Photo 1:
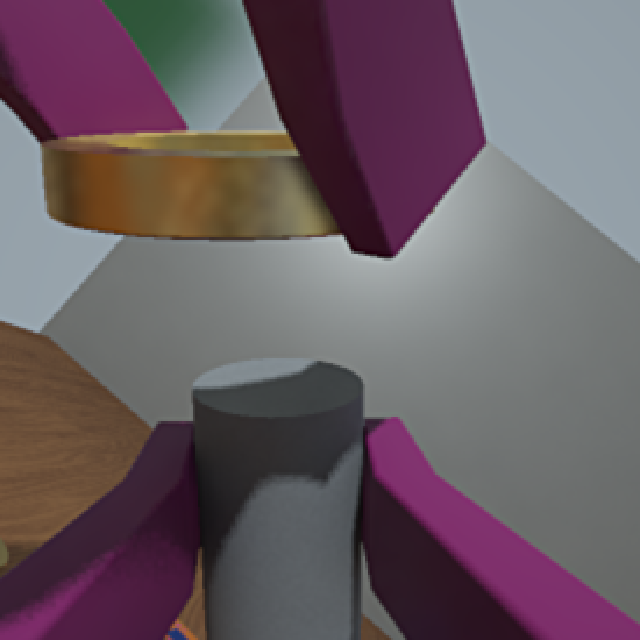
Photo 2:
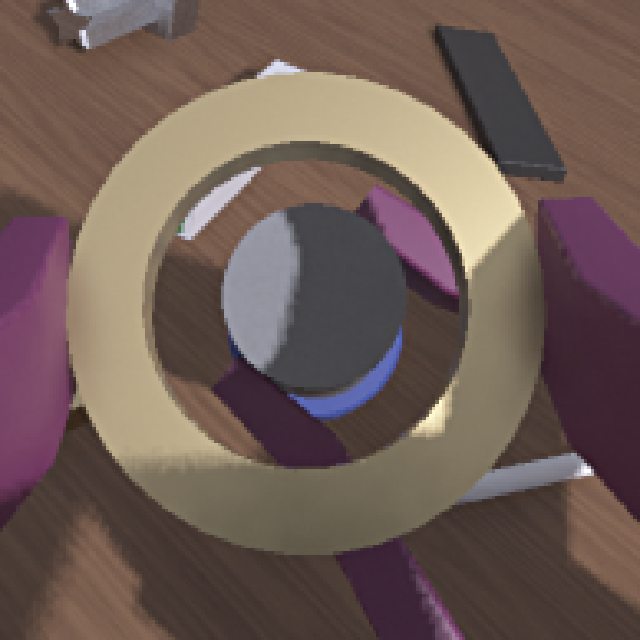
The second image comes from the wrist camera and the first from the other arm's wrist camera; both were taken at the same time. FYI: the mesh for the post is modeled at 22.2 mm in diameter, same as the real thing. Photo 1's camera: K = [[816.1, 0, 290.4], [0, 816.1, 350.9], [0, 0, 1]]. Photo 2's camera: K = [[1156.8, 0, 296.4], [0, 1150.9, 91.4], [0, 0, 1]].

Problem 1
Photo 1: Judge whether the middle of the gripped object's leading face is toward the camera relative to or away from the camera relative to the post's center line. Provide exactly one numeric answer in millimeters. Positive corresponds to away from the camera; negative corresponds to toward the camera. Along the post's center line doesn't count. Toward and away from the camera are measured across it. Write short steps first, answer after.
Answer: Leading end at x=243, y=207, post at x=278, y=384
Gap along the axis ≈ 23.1 mm
Pushed straight on, it lands at x=249, y=390
Its miss has a component of 4.7 px toward the camera
Scale that way ≈ 2.69 px/mm
Offset = 4.7 / 2.69 = 1.7 mm
Answer: -1.7
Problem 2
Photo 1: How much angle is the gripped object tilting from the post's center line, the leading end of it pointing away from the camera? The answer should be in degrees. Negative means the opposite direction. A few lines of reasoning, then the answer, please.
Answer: If it were straight, the gripped object would be seen about 82° from end-on
It's seen about 82° from end-on
Its rear end leans 82 - 82 = 0°
Answer: 0
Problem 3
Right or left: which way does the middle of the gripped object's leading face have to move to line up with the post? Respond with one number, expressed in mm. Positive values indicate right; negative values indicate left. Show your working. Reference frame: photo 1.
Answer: Leading end at x=243, y=207, post at x=278, y=384
Gap along the axis ≈ 23.1 mm
Pushed straight on, it lands at x=249, y=390
Its miss has a component of 28.9 px left
Scale that way ≈ 7.81 px/mm
Offset = 28.9 / 7.81 = 3.7 mm
Answer: +3.7
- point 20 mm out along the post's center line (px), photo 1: x=274, y=230
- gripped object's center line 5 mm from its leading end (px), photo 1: x=242, y=163
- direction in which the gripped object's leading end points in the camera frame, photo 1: [0.00, 0.95, 0.31]
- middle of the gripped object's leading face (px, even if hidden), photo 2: x=305, y=308
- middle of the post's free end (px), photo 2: x=314, y=294
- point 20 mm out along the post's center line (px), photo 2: x=314, y=272
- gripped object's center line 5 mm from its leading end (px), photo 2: x=305, y=302
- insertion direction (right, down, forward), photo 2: [0.02, 0.28, 0.96]
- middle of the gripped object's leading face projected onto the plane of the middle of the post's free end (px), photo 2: x=307, y=328
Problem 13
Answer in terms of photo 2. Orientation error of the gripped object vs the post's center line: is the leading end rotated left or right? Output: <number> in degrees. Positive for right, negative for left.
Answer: -1
